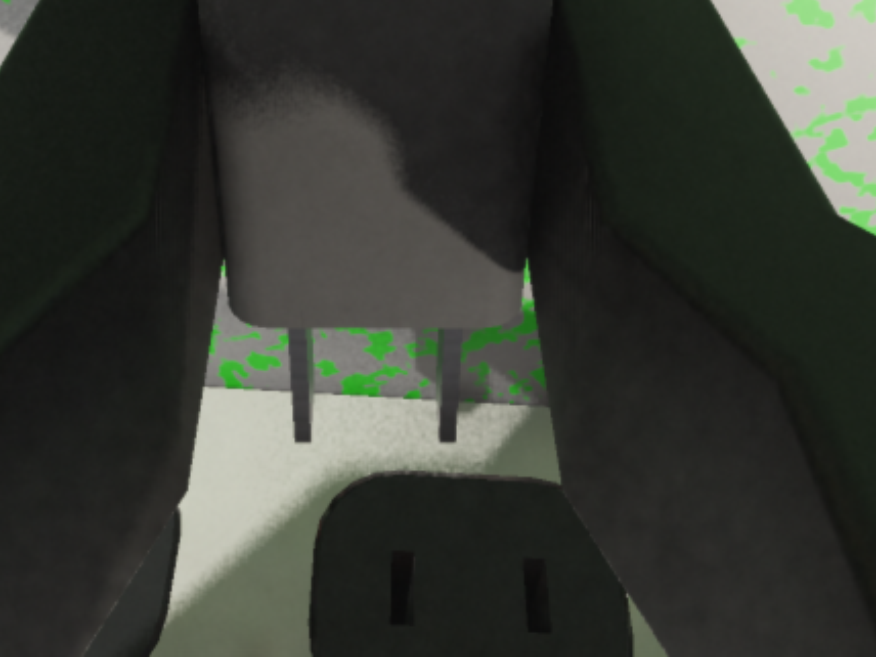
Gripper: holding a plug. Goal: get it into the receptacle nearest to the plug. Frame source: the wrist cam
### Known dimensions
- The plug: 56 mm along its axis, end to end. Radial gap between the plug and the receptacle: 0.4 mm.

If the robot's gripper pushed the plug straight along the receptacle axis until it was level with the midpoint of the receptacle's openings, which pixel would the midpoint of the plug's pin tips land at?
(366, 510)
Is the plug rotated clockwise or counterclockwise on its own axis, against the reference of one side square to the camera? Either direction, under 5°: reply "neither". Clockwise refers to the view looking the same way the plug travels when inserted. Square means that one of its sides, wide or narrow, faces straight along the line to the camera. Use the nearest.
neither
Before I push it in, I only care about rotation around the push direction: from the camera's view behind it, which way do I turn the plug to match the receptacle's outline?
Clockwise
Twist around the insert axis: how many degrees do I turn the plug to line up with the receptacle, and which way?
2°, clockwise
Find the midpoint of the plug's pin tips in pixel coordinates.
(375, 416)
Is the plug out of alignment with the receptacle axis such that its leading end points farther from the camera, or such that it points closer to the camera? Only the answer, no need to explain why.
closer
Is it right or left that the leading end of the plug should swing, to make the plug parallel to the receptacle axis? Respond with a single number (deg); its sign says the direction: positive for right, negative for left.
-4
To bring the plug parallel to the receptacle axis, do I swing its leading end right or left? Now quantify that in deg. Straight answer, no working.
left, 4°
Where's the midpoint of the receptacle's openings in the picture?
(469, 591)
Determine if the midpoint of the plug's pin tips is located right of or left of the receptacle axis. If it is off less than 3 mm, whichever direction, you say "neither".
left
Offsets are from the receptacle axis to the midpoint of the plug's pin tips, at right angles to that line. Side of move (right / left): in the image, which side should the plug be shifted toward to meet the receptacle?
Right
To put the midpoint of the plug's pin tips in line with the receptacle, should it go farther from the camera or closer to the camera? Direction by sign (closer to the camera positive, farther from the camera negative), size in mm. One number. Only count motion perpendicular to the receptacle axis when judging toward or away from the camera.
+5.9
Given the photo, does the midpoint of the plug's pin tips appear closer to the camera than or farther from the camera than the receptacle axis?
farther
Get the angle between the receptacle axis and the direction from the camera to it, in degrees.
27°
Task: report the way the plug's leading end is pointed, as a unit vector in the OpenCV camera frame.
[0.00, 0.83, 0.56]
